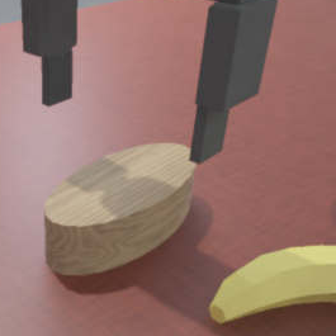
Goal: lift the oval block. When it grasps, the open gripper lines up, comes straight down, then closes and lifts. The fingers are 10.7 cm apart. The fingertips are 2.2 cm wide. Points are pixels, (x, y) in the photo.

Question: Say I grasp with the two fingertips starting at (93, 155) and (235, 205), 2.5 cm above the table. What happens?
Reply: It's held firmly, and lifts cleanly.
